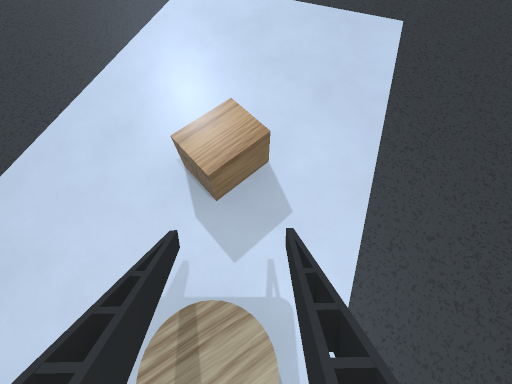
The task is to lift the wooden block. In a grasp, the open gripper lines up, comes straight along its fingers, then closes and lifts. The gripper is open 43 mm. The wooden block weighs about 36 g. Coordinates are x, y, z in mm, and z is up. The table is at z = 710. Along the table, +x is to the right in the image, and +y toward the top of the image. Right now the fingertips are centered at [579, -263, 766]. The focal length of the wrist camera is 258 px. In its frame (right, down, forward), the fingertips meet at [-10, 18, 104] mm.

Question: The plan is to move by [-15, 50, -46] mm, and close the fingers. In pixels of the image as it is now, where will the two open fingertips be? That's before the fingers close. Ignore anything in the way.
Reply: [186, 184] and [252, 183]

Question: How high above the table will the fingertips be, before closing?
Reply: 10 mm

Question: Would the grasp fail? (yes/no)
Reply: yes
